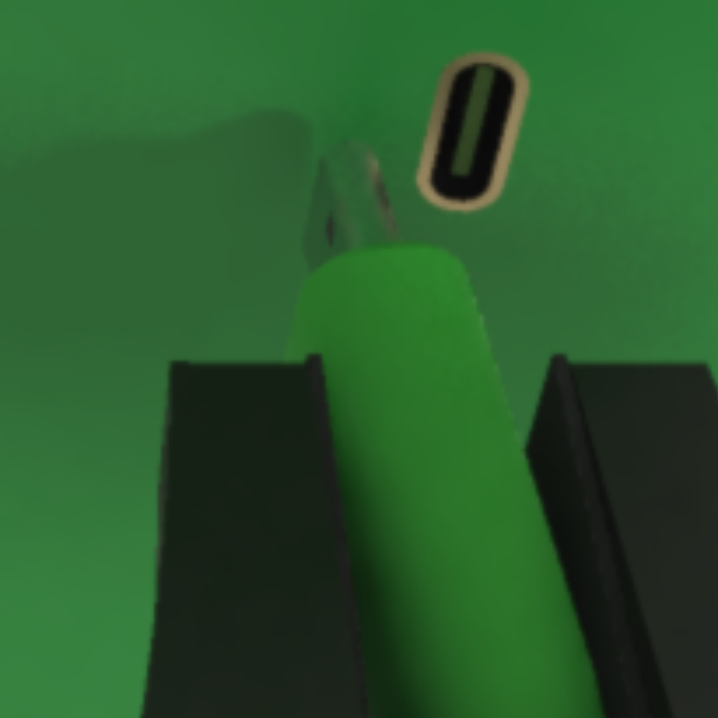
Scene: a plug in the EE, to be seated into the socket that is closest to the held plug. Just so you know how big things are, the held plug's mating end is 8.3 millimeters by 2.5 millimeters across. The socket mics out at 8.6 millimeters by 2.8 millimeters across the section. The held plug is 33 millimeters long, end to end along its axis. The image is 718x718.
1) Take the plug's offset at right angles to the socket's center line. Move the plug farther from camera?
No
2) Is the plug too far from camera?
Yes
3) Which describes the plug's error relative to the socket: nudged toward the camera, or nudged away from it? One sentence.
It's nudged away from the camera.
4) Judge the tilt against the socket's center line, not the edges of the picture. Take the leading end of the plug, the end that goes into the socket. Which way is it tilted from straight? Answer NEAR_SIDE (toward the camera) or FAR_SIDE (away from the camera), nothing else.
NEAR_SIDE
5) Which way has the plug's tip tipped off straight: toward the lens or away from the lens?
Toward the lens, by 6°.
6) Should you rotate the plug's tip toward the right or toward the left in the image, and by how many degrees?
Toward the right, 19°
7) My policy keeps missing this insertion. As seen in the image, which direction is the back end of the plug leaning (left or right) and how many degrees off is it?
Right, 19 degrees
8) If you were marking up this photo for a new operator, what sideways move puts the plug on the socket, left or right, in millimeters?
Right, 5.7 mm
